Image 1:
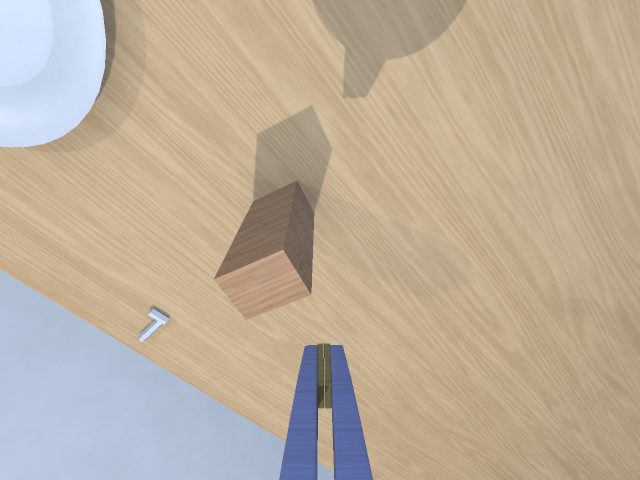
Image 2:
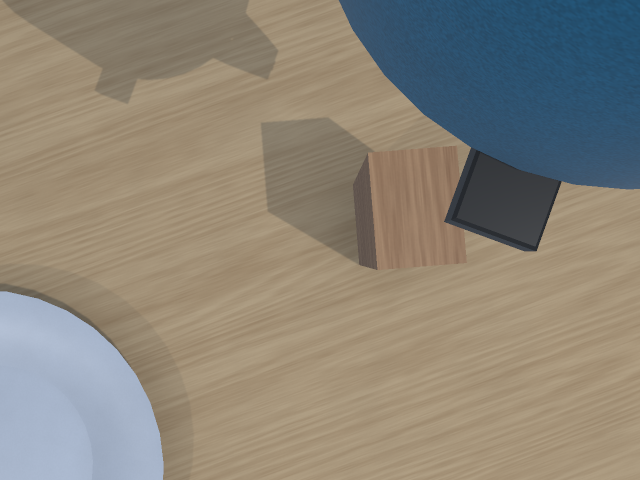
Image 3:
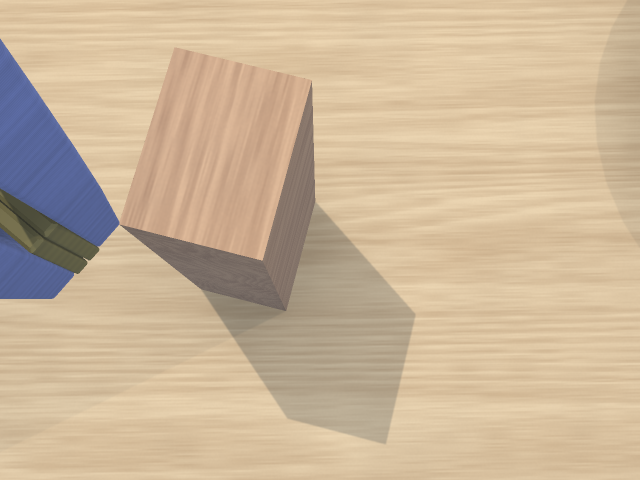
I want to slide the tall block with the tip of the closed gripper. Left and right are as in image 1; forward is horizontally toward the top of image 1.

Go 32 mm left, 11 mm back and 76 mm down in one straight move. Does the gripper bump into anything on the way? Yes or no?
Yes
